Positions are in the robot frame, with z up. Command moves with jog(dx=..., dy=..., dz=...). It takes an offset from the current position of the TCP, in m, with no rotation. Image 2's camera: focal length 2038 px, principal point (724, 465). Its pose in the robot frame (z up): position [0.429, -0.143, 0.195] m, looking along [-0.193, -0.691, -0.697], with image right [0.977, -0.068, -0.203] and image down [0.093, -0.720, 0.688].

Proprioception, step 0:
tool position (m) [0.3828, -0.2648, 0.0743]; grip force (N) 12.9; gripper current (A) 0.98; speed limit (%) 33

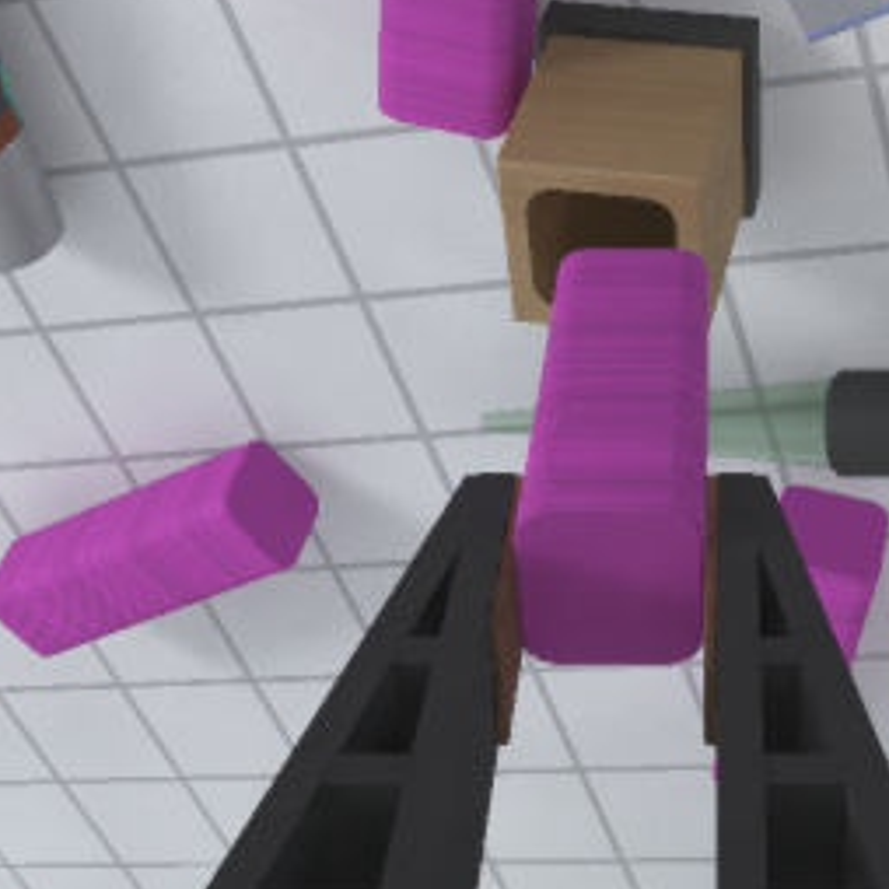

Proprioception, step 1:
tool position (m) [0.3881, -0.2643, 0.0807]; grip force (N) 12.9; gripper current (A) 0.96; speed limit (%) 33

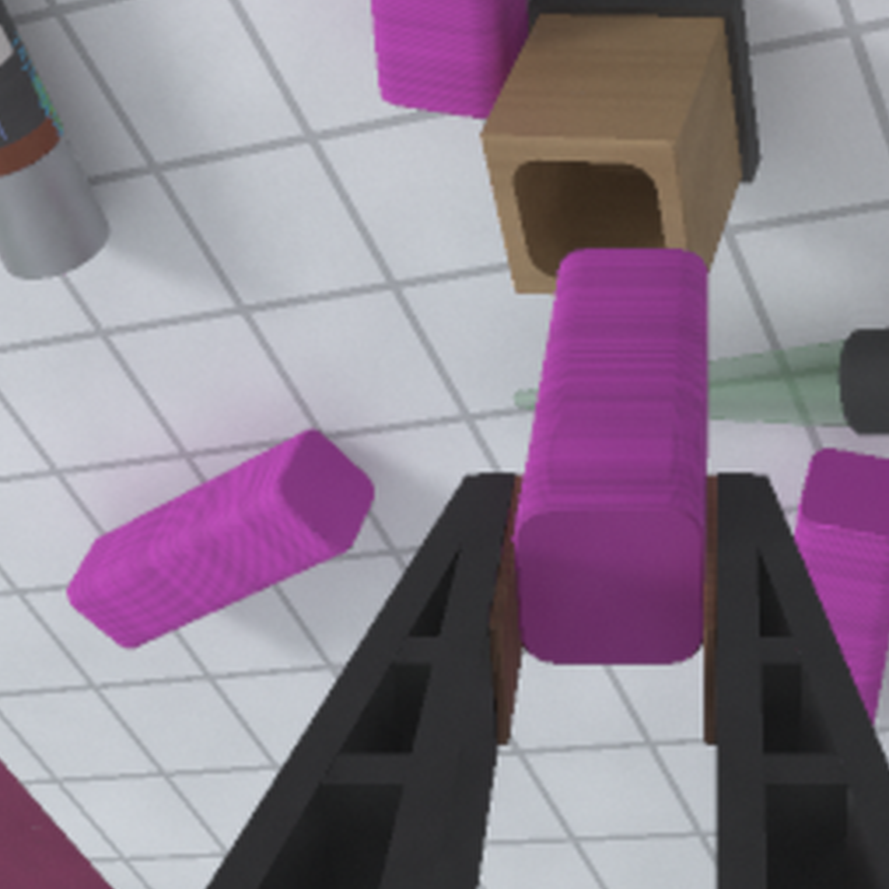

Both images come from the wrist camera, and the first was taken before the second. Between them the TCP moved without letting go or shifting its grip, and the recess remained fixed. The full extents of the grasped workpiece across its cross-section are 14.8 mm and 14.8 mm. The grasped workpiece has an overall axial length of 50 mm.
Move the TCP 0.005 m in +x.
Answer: jog(dx=0.0050, dy=0.0000, dz=0.0000)

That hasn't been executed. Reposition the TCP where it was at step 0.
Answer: jog(dx=-0.0053, dy=-0.0005, dz=-0.0064)
